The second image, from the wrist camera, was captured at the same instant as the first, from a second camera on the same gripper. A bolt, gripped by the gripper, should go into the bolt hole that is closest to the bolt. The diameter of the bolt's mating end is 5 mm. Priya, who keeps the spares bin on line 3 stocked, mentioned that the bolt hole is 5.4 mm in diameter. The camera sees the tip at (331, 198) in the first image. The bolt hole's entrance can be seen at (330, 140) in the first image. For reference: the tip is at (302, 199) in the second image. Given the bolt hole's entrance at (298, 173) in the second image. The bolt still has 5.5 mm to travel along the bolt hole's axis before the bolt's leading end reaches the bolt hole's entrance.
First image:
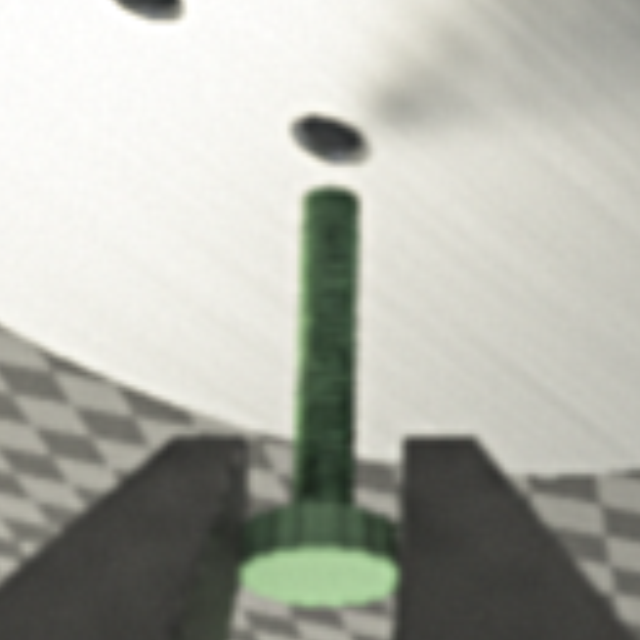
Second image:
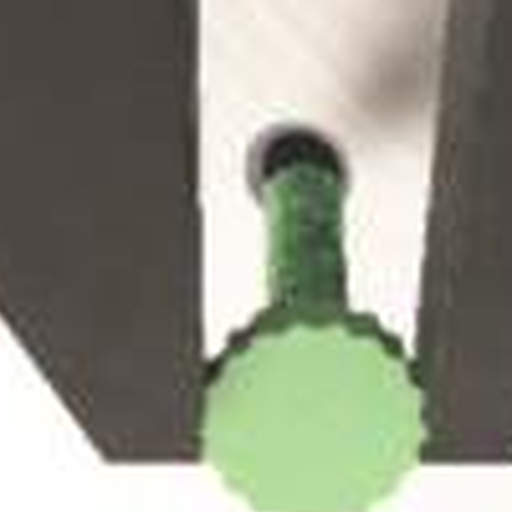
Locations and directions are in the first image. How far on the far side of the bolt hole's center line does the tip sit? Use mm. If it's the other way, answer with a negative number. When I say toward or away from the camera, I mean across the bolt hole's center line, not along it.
-1
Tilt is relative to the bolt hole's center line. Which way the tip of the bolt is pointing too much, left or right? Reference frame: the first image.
It points too much to the left.
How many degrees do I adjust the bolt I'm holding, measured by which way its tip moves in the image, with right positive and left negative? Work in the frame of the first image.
15.7°
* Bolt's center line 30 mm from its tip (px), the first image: (322, 556)
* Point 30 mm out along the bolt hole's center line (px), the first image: (211, 466)
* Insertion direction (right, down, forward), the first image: [0.27, -0.85, 0.46]
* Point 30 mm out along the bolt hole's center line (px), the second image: (158, 352)
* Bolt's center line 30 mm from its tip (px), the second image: (312, 414)
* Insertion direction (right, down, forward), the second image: [0.27, -0.41, 0.87]
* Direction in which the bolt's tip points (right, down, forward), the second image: [0.00, -0.45, 0.89]
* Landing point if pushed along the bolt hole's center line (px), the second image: (325, 170)
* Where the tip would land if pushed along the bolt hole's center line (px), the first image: (351, 142)
